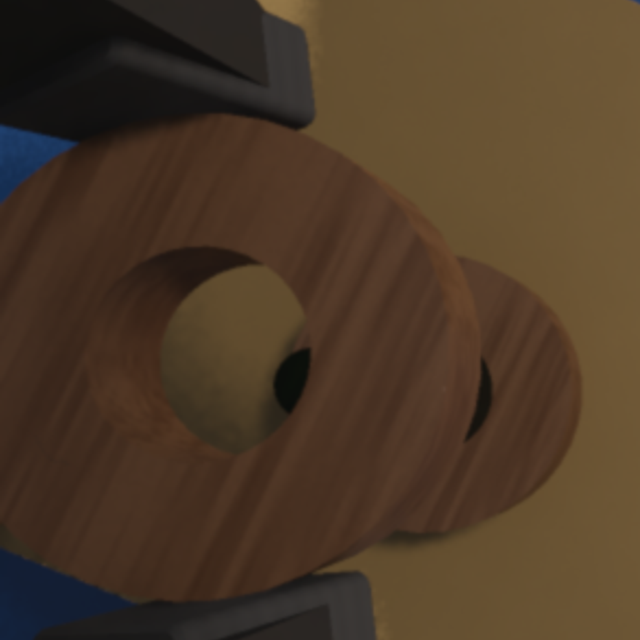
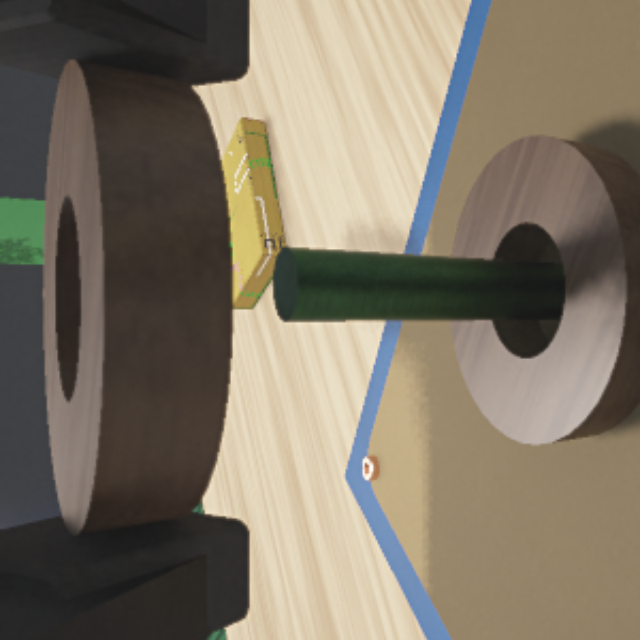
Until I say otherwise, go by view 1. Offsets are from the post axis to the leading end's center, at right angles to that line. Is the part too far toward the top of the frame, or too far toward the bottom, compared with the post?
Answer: Too far toward the top
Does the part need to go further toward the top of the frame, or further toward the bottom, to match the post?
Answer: Further toward the bottom
